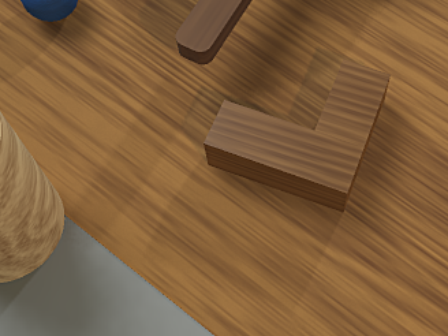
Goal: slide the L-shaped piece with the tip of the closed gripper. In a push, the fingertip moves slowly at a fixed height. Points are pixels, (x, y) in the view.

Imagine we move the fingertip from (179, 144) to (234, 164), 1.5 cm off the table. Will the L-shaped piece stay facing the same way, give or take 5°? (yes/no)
no
